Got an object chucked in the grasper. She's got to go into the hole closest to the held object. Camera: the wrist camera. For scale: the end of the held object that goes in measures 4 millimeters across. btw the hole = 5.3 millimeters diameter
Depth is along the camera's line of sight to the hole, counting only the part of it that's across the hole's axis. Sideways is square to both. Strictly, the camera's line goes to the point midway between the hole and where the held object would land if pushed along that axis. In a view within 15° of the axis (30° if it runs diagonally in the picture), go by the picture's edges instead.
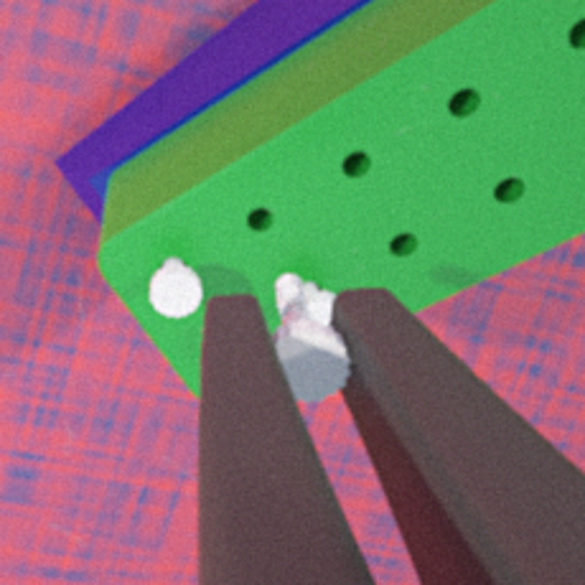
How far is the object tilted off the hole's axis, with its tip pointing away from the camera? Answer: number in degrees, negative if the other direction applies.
+9.5
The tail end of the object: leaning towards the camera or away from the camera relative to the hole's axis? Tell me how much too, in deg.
9.5° towards
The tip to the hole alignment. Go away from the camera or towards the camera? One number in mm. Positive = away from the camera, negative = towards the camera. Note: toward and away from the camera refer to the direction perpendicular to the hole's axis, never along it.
+2
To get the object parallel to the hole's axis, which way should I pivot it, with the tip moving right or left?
Left
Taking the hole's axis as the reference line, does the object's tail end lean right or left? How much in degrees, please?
2.9° left
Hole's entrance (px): x=260, y=219
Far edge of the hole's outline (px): x=264, y=231
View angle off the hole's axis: 23.8°
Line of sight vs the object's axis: 19.8°
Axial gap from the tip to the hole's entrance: 33 mm
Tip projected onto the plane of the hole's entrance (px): x=259, y=208
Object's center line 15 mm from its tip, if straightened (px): x=308, y=335
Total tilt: 10.0°
